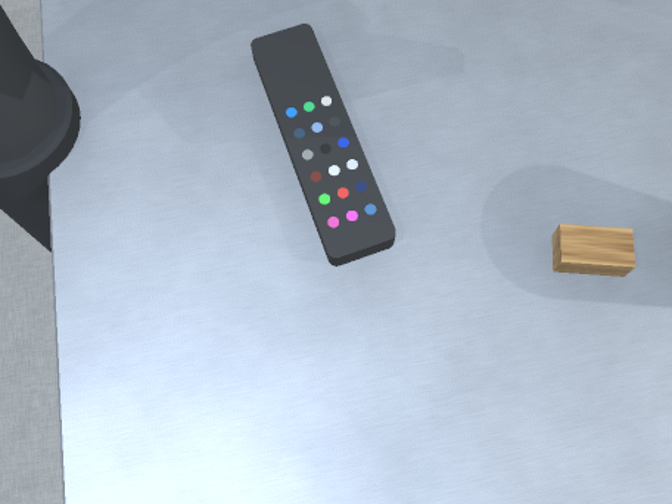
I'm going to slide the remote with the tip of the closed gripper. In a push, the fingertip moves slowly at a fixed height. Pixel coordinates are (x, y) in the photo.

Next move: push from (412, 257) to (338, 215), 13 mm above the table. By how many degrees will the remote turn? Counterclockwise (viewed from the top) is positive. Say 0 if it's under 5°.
-11
